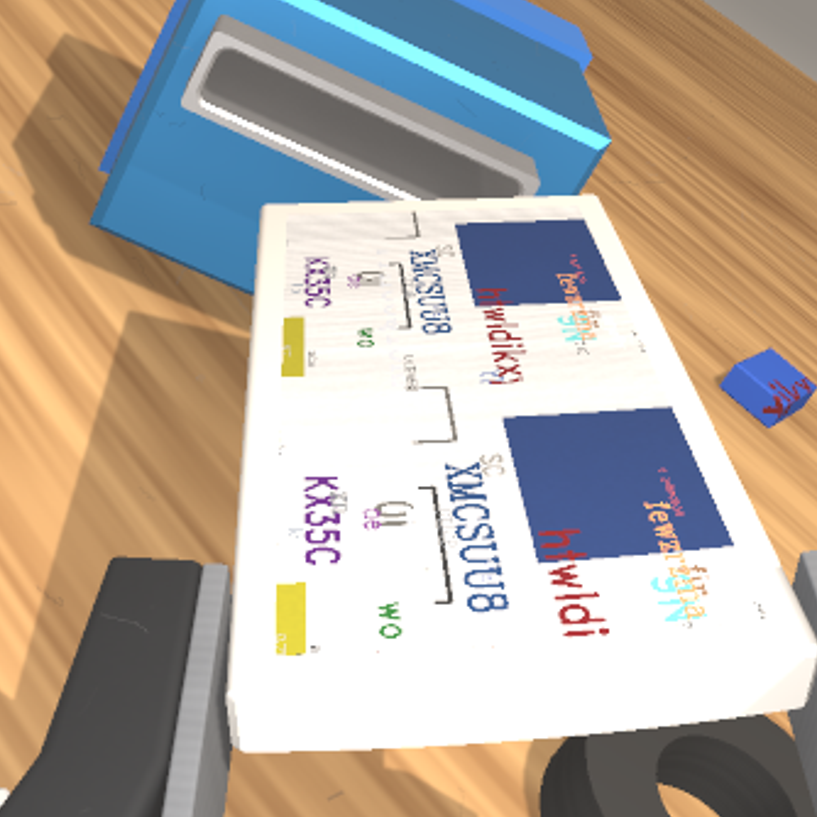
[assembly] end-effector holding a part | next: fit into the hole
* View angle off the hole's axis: 24.3°
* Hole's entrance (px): [362, 144]
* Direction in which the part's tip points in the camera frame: [-0.06, -0.31, 0.95]
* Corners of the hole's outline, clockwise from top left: [221, 46], [524, 186], [495, 234], [196, 99]
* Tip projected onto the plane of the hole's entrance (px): [427, 190]
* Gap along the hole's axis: 11.6 mm

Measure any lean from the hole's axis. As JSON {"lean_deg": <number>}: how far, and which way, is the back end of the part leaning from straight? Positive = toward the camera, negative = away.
{"lean_deg": 2.8}

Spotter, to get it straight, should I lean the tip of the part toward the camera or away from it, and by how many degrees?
Toward the camera, 2.8°

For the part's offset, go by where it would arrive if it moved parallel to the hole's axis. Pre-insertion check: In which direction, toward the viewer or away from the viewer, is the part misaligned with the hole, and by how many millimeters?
Away from the viewer, 9.1 mm
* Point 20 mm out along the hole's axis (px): [362, 198]
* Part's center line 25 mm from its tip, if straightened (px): [439, 303]

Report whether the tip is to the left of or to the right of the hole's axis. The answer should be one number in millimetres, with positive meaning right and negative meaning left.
+10.4

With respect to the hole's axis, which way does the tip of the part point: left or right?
Left

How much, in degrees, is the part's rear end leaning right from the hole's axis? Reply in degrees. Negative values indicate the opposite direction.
+2.4

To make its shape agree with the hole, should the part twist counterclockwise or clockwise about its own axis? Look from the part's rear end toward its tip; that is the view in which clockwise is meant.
Clockwise
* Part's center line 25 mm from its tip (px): [446, 295]
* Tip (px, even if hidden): [431, 222]
